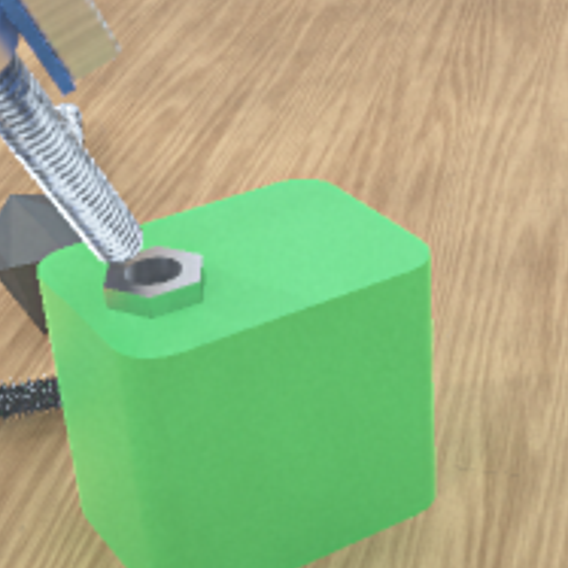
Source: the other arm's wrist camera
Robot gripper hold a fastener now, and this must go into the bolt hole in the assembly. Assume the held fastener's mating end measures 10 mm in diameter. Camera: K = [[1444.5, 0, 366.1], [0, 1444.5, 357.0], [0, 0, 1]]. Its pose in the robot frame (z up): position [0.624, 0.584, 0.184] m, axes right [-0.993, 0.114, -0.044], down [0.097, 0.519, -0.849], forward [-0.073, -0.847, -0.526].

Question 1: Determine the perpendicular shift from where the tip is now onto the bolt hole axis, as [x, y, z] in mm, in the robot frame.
[-6.0, 7.3, 0.0]
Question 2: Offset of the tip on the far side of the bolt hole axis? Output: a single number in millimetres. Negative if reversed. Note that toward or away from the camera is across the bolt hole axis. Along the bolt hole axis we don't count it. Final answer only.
7.8
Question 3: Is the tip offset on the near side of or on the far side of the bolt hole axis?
far side
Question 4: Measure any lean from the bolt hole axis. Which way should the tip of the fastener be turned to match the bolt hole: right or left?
Left
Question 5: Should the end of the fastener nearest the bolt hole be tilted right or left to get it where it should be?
left
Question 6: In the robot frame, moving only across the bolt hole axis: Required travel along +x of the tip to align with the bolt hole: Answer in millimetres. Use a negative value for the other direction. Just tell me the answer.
-6.0
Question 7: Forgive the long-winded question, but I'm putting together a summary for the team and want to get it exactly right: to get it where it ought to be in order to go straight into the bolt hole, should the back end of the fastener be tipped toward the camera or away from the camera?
Away
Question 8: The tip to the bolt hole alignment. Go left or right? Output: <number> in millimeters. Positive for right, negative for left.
5.4
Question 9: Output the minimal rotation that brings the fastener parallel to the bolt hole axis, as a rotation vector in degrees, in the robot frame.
[31, -15, 0]
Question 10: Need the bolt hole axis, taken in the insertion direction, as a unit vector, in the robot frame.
[0.00, 0.00, -1.00]
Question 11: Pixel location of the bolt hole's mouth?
(153, 270)
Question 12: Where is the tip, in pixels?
(119, 242)
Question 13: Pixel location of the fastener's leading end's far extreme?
(112, 222)
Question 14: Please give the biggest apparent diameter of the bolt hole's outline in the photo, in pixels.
59 px
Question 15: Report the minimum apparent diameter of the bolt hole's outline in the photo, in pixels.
27 px
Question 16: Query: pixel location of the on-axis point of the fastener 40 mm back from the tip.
(27, 120)
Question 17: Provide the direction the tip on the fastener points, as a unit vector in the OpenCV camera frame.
[0.22, 0.42, 0.88]
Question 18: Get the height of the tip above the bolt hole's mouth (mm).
2.6 mm
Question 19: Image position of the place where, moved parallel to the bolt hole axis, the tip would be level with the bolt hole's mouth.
(121, 255)
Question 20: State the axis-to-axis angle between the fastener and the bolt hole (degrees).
34.0°
